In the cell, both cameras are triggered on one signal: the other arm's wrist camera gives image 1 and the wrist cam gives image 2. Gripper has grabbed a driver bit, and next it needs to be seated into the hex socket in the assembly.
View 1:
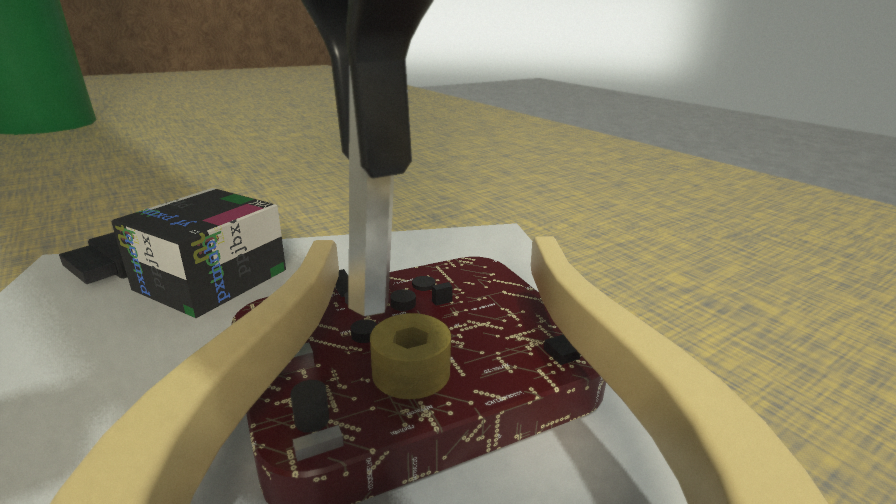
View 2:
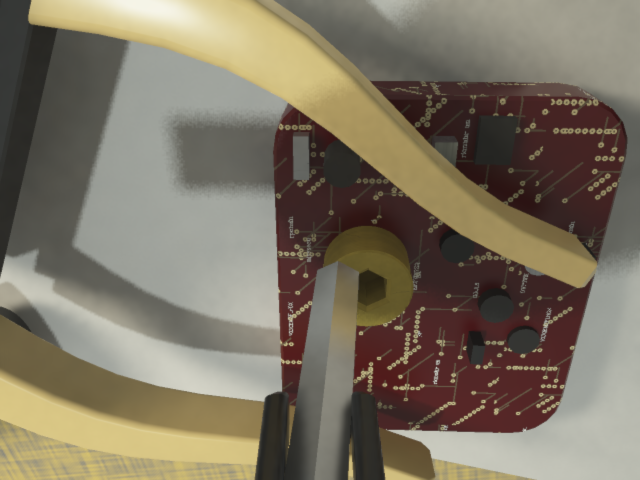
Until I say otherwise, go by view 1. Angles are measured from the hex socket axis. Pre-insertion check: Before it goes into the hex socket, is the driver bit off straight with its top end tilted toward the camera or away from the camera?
Its top end is tilted 2° toward the camera.

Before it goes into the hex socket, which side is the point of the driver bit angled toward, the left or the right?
It's angled toward the left.

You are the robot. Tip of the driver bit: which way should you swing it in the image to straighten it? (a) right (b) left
a

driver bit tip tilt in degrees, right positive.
-4

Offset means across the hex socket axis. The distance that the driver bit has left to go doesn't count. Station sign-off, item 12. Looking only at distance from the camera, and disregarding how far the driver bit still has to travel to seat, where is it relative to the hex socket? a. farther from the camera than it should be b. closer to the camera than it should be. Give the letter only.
b

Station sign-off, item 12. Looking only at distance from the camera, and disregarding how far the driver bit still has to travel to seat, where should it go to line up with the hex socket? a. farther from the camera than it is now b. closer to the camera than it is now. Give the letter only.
a

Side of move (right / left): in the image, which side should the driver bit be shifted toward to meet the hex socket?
Right

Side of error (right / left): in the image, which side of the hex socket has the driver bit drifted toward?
Left
